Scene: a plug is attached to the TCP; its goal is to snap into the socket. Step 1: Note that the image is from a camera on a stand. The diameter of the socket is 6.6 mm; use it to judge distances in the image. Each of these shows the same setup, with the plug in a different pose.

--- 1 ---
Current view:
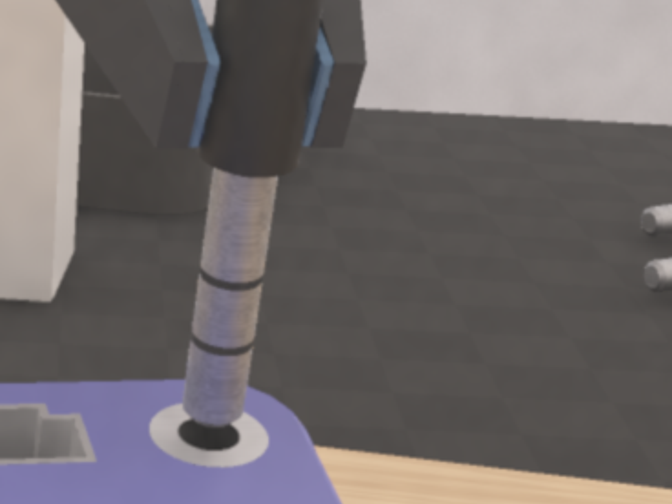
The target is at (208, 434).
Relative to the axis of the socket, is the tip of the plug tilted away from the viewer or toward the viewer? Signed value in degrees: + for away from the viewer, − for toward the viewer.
0

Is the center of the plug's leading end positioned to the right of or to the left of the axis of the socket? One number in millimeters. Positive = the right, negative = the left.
0.0

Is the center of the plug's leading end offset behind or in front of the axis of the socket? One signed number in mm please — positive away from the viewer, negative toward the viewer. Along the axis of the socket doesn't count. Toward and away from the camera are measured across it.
0.0

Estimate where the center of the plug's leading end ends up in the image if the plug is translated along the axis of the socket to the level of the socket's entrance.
(208, 434)

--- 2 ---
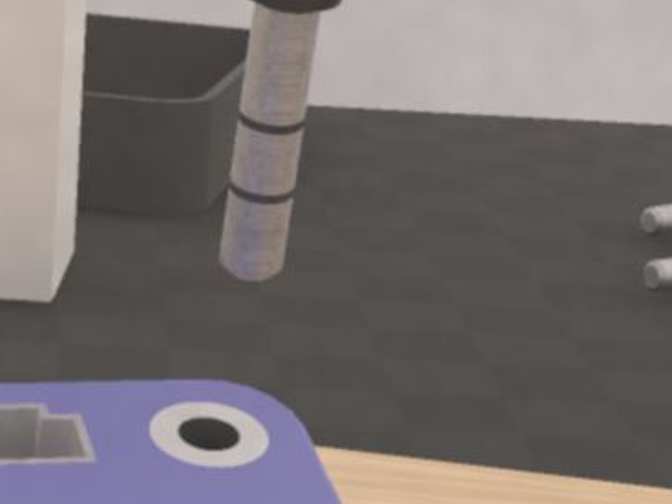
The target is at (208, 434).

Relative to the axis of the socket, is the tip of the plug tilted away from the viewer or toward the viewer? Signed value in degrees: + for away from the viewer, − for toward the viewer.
0

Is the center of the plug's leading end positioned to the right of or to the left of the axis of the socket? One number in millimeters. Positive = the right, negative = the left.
1.8

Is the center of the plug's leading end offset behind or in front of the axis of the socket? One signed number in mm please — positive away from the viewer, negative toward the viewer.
0.6

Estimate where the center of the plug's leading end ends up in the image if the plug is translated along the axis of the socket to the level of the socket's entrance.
(226, 433)

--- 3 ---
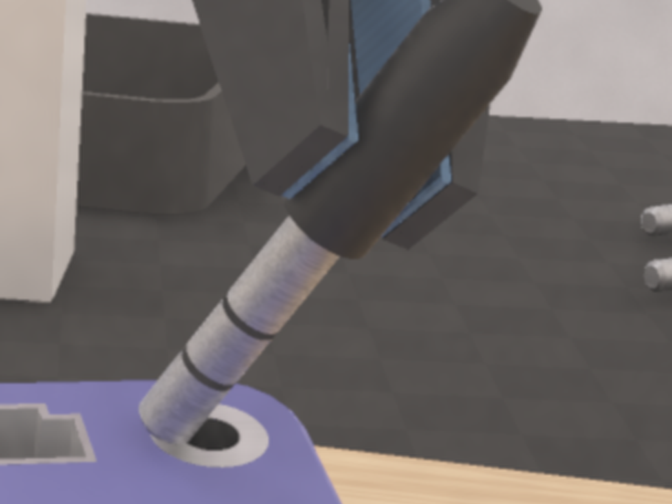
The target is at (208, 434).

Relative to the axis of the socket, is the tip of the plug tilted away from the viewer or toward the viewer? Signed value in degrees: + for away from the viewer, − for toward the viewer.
4

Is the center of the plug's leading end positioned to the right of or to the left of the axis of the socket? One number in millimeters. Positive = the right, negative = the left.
-5.1

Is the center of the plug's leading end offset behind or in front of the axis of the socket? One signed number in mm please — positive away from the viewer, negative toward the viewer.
-1.7

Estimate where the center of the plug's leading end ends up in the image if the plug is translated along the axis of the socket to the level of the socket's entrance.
(158, 436)

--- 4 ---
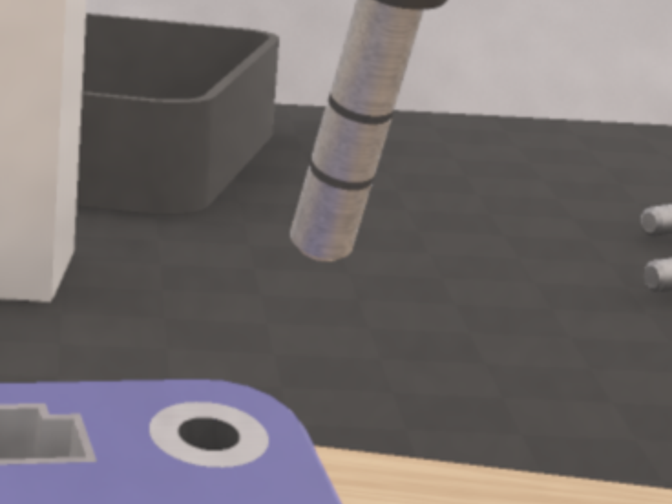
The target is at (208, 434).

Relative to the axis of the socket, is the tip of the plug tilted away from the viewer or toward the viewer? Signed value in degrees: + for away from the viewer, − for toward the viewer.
5

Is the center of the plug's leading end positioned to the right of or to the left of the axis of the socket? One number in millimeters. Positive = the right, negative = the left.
8.3

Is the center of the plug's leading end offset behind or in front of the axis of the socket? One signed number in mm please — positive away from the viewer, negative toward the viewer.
-0.2

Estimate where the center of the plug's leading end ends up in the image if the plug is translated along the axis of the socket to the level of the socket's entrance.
(287, 447)

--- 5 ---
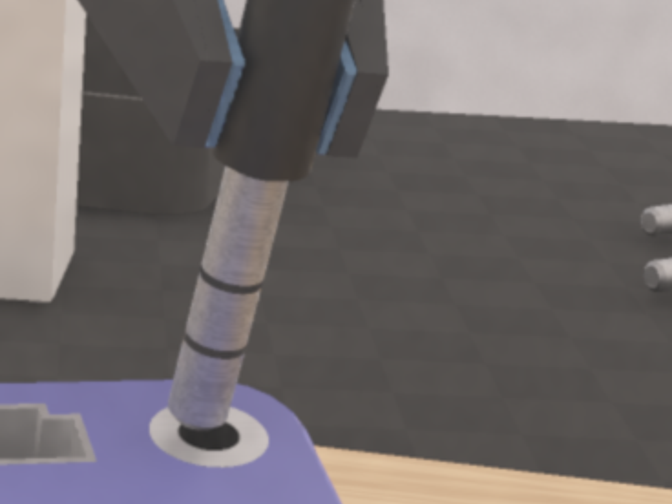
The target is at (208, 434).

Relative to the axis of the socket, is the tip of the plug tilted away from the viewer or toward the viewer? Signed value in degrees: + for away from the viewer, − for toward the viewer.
-2

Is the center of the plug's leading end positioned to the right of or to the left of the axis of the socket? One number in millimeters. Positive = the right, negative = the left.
-1.6

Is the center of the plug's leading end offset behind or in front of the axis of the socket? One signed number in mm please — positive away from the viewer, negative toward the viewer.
-0.6

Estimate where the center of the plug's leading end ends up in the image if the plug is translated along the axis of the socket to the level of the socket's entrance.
(193, 435)

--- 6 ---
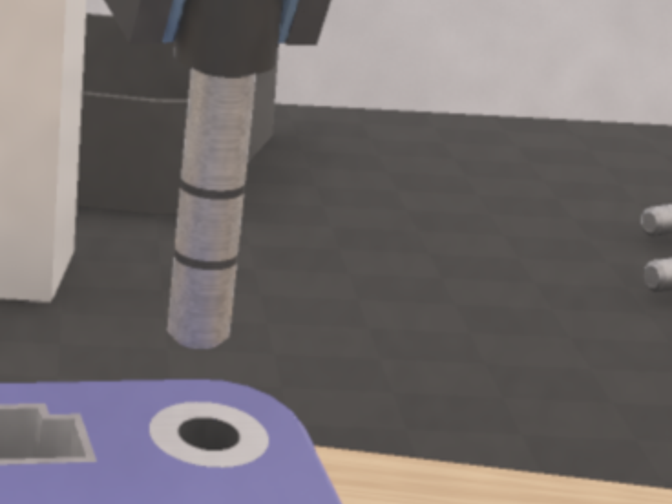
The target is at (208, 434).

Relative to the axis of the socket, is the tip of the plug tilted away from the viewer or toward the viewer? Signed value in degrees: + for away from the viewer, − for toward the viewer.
-6

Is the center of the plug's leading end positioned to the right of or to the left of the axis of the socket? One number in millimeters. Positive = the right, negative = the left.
-2.5

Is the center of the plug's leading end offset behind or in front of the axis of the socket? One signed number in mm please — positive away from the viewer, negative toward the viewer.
0.4

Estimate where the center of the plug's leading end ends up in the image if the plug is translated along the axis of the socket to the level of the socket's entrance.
(185, 429)

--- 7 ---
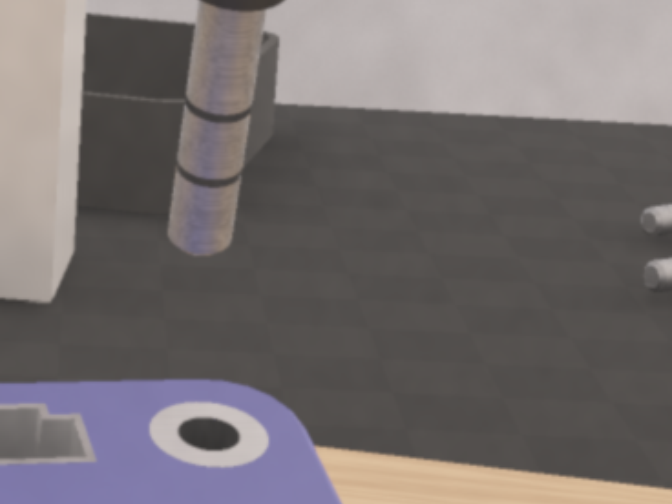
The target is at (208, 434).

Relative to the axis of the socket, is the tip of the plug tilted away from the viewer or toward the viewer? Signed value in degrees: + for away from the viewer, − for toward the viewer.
9

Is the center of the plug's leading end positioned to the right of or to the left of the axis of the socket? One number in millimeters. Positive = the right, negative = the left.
-3.7

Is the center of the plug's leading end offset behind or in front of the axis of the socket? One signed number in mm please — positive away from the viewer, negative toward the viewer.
0.4

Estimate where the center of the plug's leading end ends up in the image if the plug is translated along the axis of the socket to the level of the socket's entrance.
(174, 427)

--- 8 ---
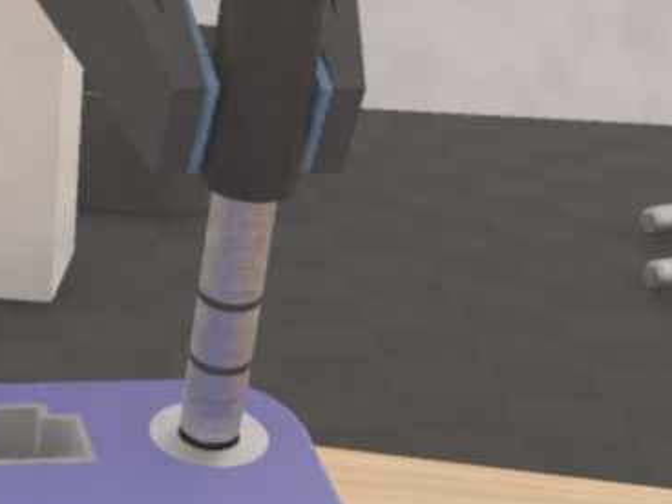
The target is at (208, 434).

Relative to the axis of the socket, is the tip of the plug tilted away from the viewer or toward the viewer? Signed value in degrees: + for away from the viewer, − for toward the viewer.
2

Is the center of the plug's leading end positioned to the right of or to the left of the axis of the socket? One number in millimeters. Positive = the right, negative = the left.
0.0

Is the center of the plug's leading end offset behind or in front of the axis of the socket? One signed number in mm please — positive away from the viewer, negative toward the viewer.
0.0

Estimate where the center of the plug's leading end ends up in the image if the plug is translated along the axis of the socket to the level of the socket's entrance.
(208, 434)
